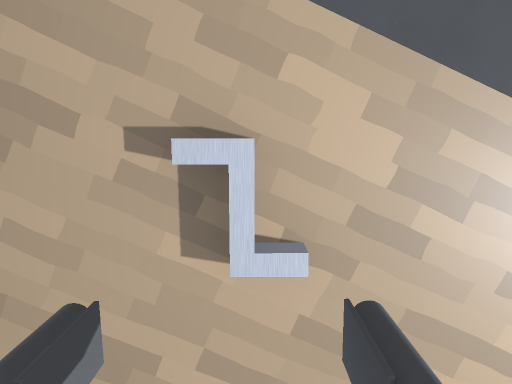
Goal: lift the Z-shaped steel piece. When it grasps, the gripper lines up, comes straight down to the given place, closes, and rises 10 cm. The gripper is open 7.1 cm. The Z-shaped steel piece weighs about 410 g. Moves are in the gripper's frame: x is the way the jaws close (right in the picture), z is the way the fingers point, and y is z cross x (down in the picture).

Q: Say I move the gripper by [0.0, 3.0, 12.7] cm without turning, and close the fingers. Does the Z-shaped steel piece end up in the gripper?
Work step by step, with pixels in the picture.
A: Open fingertips: [188, 268] and [293, 268]
Their height above the table: 0.6 cm
Way in: a finger hits the Z-shaped steel piece at [297, 276].
Answer: No.
